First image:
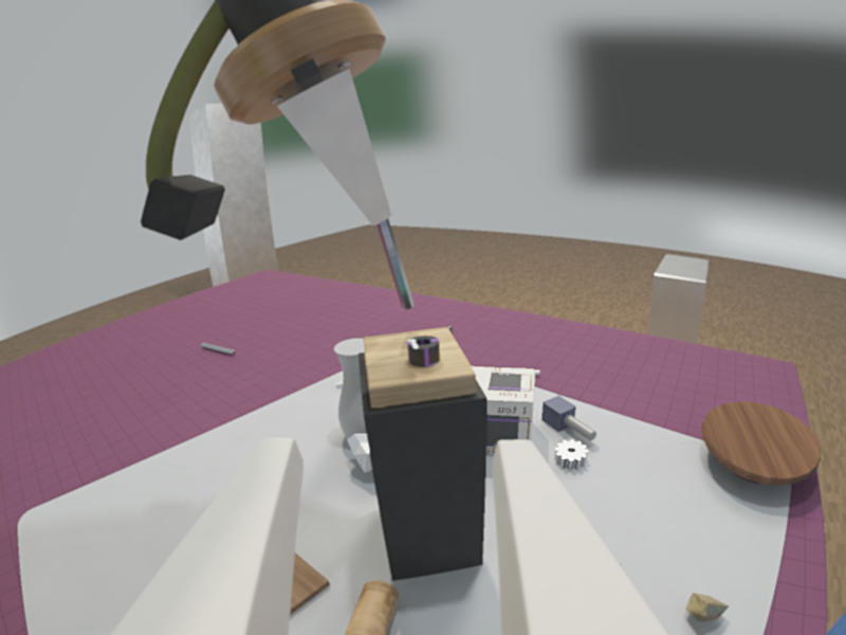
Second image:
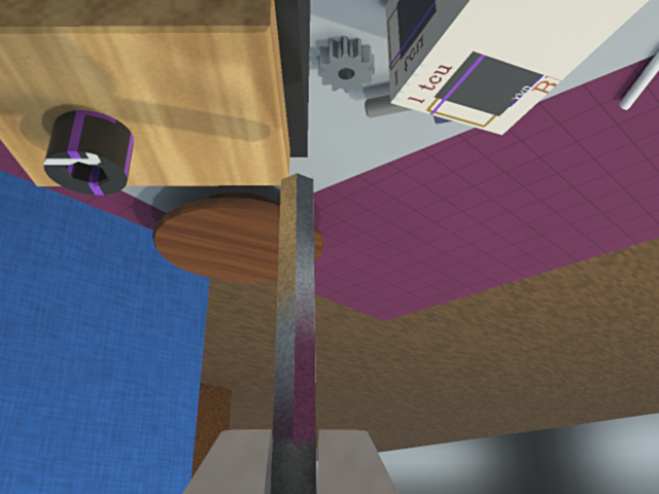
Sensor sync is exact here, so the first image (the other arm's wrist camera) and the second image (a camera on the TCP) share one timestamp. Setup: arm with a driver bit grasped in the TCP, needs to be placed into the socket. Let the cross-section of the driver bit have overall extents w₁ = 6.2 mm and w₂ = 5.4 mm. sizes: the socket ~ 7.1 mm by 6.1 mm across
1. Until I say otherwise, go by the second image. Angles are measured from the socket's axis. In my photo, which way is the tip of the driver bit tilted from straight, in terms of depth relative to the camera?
Away from the camera
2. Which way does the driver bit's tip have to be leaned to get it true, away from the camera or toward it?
Toward
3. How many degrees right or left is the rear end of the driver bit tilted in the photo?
2° left.
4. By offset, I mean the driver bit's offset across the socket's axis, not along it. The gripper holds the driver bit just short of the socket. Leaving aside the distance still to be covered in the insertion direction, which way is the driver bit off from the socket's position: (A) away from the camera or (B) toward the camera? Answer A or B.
B
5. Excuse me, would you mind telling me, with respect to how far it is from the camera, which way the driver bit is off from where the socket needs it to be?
Too near the camera
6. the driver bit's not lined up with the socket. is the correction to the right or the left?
to the left
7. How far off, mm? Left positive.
-35.1 mm
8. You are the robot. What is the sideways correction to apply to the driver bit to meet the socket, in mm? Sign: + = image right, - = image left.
-35.1 mm
